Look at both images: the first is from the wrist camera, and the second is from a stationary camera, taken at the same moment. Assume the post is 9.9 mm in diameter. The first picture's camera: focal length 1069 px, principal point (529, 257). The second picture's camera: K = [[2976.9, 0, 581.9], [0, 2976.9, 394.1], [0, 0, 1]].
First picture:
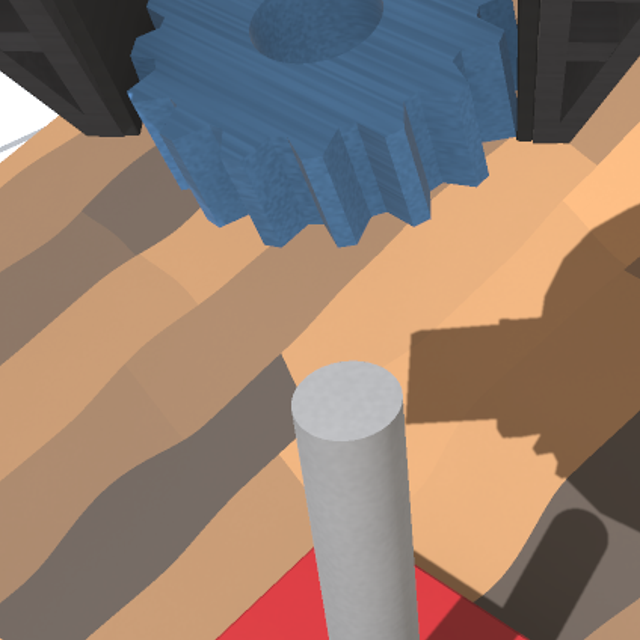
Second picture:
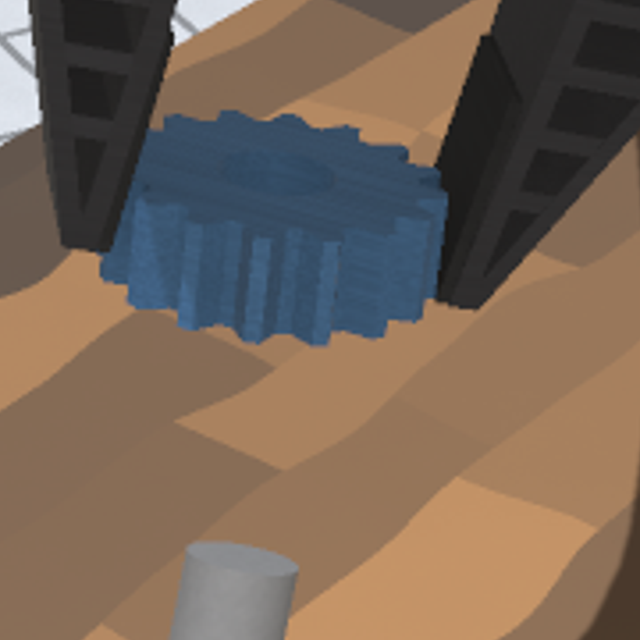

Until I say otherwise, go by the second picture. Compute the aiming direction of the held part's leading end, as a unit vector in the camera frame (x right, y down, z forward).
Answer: [-0.15, 0.90, 0.42]

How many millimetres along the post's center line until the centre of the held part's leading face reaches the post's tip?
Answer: 23.3 mm

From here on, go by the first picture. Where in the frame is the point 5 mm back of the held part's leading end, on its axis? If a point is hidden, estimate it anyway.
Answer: (332, 63)

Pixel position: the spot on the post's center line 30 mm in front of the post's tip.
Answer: (313, 109)

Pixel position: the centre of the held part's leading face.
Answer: (348, 108)

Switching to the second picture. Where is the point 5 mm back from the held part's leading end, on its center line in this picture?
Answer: (272, 222)

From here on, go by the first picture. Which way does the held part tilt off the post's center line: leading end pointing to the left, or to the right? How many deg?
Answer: 11° right

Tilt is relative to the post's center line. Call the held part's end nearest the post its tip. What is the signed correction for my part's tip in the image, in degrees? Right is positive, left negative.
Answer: -11°

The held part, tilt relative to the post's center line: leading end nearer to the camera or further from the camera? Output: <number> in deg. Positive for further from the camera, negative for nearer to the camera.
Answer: 12

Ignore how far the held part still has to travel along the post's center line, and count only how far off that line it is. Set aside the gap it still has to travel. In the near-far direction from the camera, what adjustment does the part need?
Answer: Move it nearer the camera.

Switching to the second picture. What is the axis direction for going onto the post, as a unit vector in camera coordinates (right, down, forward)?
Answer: [-0.21, 0.96, 0.16]

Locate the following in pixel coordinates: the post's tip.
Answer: (242, 558)

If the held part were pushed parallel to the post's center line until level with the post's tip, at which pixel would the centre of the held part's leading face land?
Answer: (217, 523)

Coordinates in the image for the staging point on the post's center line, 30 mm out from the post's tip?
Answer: (309, 222)

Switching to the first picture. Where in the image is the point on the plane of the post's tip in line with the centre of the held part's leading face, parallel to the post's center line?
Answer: (367, 314)

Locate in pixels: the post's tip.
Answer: (347, 399)

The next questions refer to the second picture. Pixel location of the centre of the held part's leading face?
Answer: (266, 273)

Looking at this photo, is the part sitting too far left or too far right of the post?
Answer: It's sitting too far left.

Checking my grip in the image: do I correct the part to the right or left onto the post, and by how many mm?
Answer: Right, 2.8 mm

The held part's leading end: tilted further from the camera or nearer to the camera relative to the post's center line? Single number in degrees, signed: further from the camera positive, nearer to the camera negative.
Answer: 15
